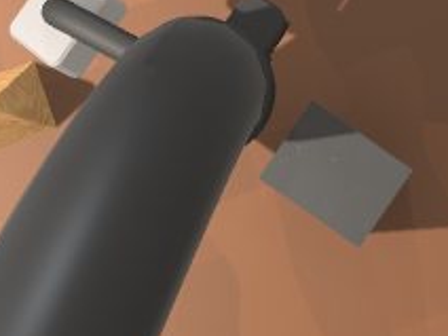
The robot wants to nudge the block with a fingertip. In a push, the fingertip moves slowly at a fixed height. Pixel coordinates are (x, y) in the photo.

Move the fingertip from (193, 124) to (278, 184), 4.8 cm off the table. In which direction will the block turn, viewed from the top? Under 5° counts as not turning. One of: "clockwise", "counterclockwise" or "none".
counterclockwise
